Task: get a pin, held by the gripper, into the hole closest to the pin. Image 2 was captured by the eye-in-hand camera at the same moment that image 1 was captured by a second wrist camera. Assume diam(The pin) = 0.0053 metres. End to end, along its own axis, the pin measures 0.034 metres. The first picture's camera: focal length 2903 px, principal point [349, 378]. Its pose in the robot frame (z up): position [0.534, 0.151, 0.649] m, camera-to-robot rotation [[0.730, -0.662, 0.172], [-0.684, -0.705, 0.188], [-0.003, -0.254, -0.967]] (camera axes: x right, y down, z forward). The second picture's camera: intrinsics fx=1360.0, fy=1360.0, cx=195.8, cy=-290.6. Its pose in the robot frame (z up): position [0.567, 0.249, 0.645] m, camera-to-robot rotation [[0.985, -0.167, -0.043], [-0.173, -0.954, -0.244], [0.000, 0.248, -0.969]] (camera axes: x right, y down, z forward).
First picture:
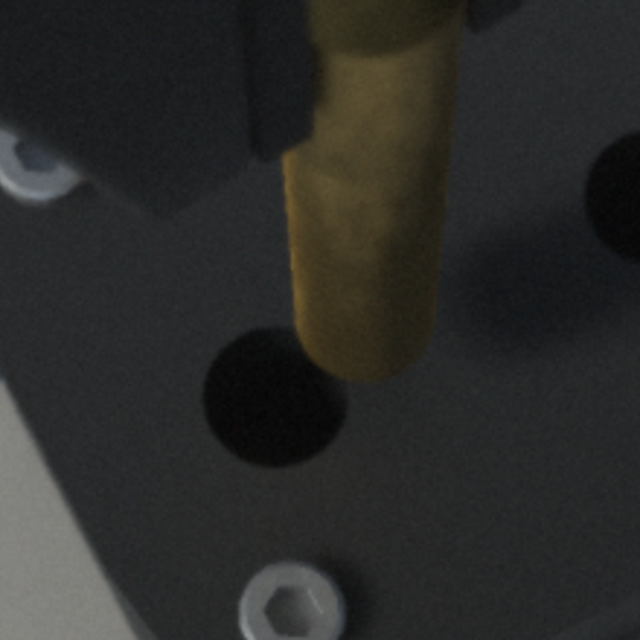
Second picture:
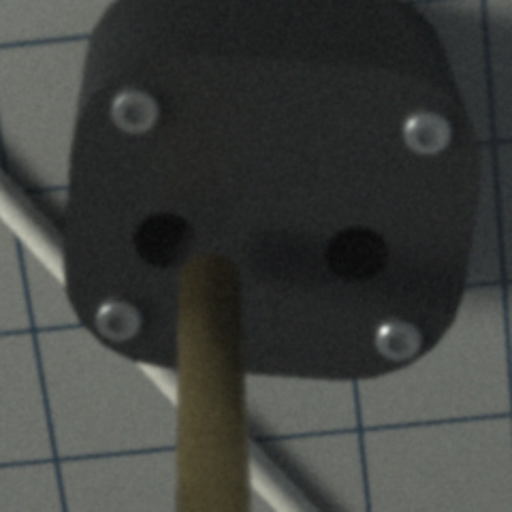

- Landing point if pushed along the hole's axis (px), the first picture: [364, 350]
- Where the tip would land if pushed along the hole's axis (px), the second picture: [209, 243]
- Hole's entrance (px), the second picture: [165, 240]
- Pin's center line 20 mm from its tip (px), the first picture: [366, 137]
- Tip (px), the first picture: [365, 314]
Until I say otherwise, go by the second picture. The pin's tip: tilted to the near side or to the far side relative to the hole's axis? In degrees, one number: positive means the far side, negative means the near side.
0
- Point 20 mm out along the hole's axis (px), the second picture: [159, 406]
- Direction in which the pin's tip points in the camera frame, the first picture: [0.00, 0.25, 0.97]
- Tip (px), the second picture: [210, 280]
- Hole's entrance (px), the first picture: [275, 396]
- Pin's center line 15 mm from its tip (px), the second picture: [212, 410]
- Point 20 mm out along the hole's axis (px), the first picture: [259, 244]
